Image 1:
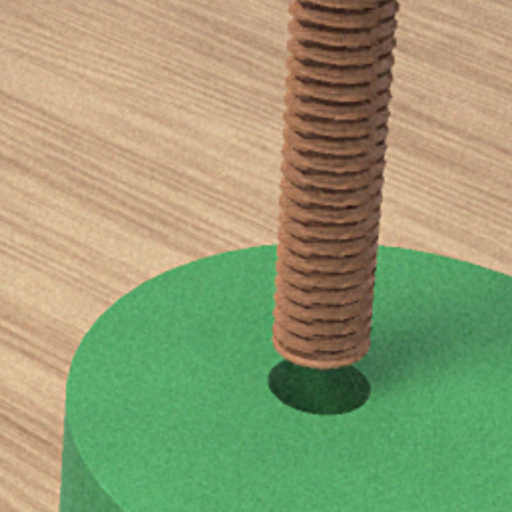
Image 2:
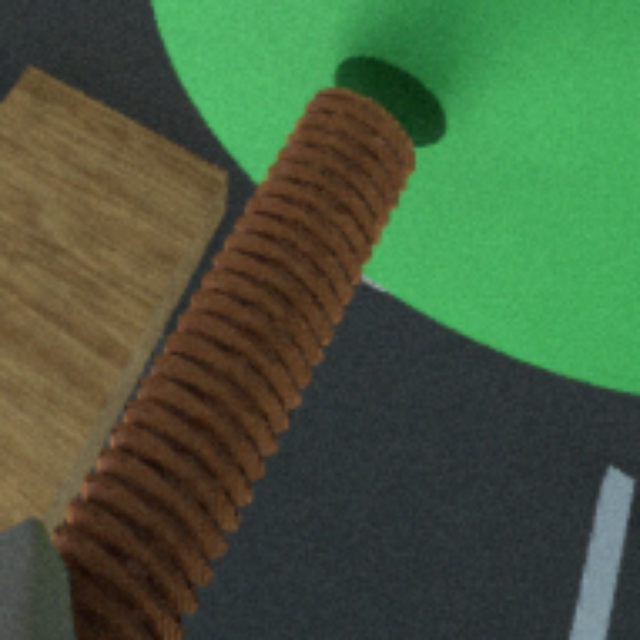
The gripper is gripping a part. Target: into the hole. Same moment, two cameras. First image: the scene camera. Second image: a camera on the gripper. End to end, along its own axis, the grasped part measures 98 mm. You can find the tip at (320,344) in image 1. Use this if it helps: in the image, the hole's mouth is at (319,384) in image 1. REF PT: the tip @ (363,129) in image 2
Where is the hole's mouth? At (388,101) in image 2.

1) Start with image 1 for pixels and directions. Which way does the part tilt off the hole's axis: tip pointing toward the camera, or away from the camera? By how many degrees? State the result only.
1° toward
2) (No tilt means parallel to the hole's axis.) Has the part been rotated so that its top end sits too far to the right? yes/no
no
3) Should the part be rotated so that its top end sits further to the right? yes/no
yes
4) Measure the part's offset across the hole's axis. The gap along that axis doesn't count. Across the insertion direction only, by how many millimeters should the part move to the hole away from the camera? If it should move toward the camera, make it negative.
-1.6 mm
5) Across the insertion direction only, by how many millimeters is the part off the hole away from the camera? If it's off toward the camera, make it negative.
+1.6 mm
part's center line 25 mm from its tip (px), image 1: (330,203)
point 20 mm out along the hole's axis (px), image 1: (334,277)
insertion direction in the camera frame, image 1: [-0.15, 0.85, 0.50]
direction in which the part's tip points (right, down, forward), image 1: [-0.08, 0.87, 0.48]
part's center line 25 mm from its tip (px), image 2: (278,286)
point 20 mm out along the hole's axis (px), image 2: (336,222)
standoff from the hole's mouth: 0.65 cm
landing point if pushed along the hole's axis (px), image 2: (380,92)
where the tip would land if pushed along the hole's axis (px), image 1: (315,378)
